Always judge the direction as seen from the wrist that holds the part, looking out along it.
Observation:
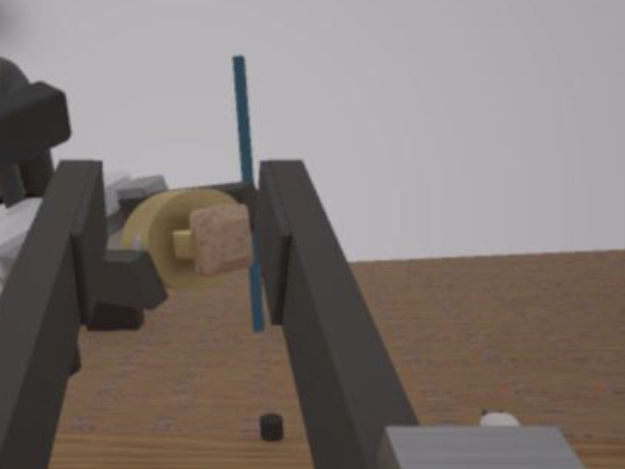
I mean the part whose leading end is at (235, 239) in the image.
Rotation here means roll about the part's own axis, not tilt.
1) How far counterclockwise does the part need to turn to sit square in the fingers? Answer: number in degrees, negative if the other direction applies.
-19
